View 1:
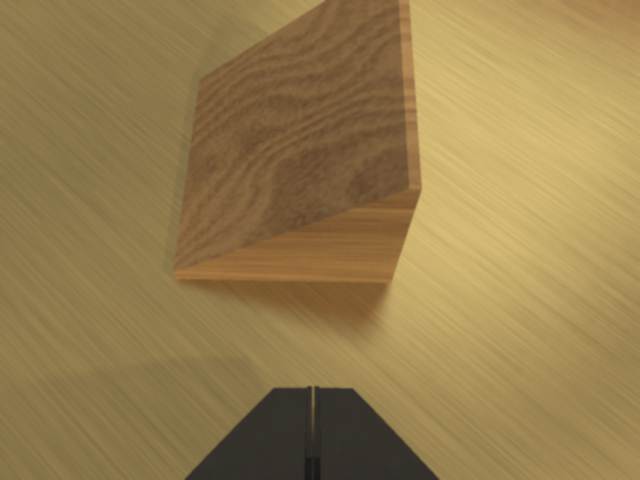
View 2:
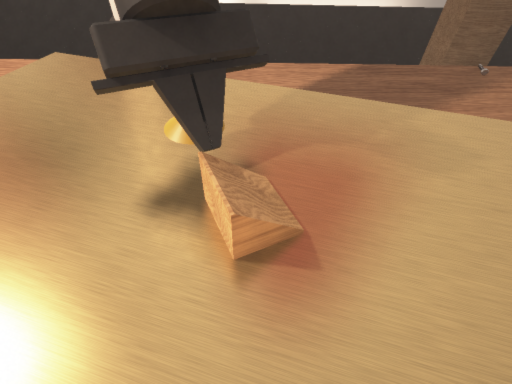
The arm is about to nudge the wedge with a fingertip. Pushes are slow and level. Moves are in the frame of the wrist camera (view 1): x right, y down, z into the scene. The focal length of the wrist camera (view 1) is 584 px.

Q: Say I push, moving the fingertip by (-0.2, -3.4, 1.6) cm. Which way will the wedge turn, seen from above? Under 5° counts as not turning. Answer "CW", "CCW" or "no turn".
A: no turn

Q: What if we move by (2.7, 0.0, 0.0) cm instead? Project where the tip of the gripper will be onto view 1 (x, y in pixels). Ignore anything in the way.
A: (469, 425)
